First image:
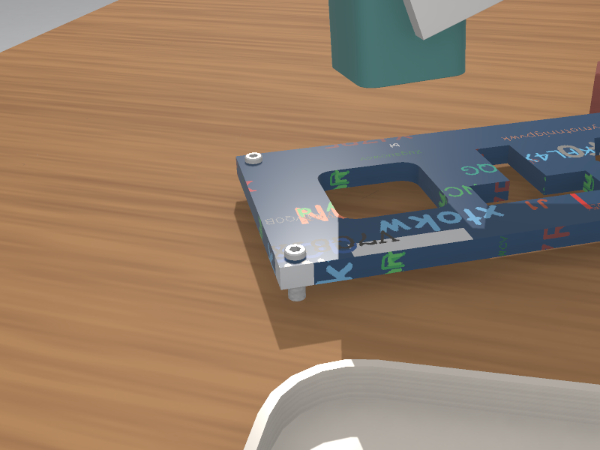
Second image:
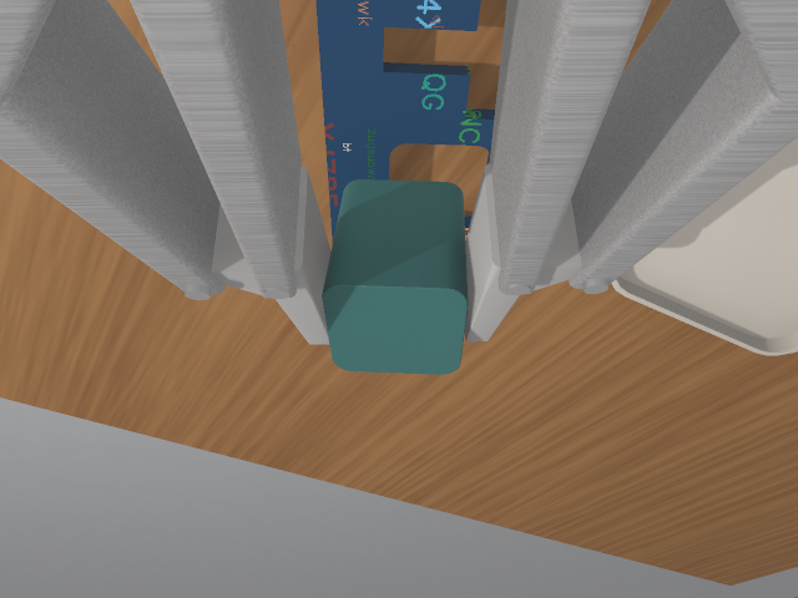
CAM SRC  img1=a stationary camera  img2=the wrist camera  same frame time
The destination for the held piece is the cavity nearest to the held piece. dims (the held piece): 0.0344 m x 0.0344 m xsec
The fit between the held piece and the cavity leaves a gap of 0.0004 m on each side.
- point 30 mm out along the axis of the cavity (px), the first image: (382, 98)
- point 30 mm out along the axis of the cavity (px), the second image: (443, 242)

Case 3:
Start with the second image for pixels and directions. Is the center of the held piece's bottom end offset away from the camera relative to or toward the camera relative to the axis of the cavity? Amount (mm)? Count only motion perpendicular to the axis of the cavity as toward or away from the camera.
toward, 10.6 mm

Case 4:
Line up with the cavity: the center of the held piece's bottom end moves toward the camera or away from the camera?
away
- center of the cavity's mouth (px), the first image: (380, 188)
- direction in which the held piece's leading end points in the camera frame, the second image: [0.04, -0.74, 0.67]

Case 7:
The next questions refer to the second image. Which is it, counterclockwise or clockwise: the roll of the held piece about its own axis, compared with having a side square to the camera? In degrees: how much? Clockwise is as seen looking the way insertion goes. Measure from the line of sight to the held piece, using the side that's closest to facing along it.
counterclockwise, 4°

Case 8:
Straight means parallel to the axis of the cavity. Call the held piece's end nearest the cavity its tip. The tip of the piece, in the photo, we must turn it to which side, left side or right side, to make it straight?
left

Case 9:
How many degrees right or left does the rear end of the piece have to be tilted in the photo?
4° right.
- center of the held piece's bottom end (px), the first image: (396, 69)
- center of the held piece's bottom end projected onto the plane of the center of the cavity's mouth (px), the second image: (401, 166)
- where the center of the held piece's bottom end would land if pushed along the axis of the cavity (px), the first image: (393, 168)

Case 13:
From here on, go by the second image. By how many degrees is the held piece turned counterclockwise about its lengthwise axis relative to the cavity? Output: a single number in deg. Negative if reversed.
3
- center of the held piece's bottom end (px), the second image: (403, 227)
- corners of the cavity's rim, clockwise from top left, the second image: (390, 142), (494, 146), (478, 228), (387, 226)
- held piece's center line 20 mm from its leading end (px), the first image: (395, 4)
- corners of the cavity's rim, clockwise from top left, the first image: (313, 172), (414, 160), (454, 205), (342, 221)
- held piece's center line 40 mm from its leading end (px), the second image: (395, 330)

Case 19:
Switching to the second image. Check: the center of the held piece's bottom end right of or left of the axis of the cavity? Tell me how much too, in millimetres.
left, 12.1 mm

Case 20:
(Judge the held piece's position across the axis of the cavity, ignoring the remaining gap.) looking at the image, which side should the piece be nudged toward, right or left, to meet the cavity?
right
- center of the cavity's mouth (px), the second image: (437, 188)

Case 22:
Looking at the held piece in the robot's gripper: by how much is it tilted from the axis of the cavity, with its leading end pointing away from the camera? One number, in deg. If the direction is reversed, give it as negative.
-1

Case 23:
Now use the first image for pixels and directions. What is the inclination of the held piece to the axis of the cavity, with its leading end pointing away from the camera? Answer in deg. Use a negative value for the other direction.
-3

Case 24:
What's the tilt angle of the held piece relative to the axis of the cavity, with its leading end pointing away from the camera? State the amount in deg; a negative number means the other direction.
-3
